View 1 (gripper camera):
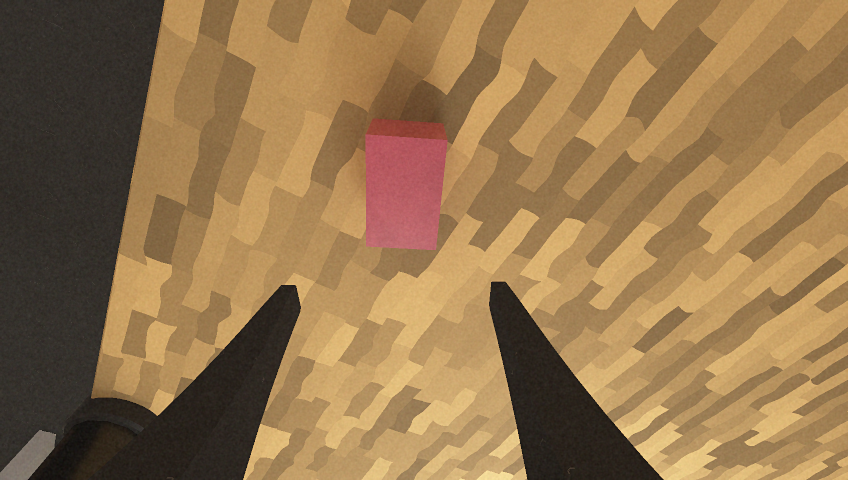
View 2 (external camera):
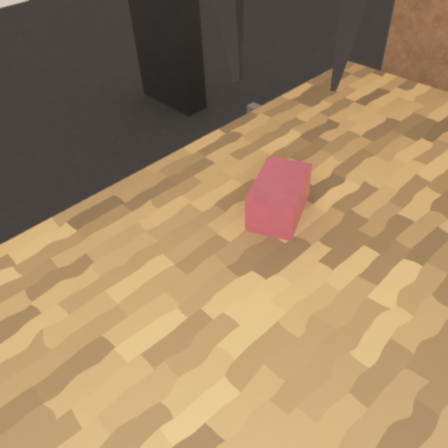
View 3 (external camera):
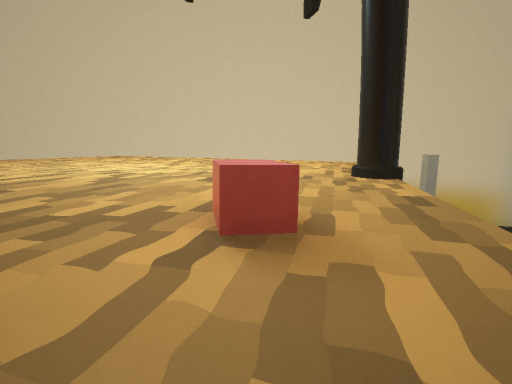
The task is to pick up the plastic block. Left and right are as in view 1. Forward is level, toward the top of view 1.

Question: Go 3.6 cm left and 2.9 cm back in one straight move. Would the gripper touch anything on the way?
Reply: No.
